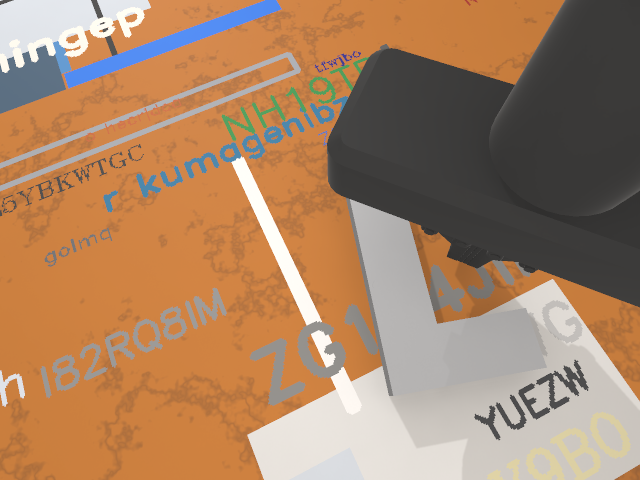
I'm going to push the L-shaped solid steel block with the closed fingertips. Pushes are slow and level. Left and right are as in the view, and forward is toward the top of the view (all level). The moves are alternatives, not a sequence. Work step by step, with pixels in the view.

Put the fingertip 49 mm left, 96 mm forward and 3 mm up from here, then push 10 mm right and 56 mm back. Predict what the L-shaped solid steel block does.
Center of mass: [407, 270]
Path: [362, 96] to [383, 181]
Looking along the push, its line passes 1 mm right of the center of mass.
That leaves almost no lever to turn it.
Answer: It slides along with almost no turn.

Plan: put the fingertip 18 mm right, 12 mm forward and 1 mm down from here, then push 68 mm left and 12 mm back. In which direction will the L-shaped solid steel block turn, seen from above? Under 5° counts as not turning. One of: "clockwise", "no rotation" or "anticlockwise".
Center of mass: [407, 270]
Path: [496, 231] to [366, 254]
Looking along the push, its line passes 13 mm right of the center of mass.
Pushing on the right turns it counterclockwise.
Answer: anticlockwise

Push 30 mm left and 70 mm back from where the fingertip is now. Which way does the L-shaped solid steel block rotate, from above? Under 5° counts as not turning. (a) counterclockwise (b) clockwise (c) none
Center of mass: [407, 270]
Path: [464, 254] to [415, 402]
Looking along the push, its line passes 24 mm left of the center of mass.
Pushing on the left turns it clockwise.
Answer: b

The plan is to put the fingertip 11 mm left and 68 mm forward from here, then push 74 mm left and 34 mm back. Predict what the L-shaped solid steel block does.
Center of mass: [407, 270]
Path: [430, 140] to [299, 195]
Looking along the push, its line passes 62 mm right of the center of mass.
Pushing on the right turns it counterclockwise.
Answer: It slides, and turns counterclockwise by about 35° (seen from above).

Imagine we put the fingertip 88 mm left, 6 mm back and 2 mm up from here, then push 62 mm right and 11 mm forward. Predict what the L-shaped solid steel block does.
Center of mass: [407, 270]
Path: [291, 265] to [414, 244]
Looking along the push, its line passes 13 mm left of the center of mass.
Pushing on the left turns it clockwise.
Answer: It slides, and turns clockwise by about 25° (seen from above).
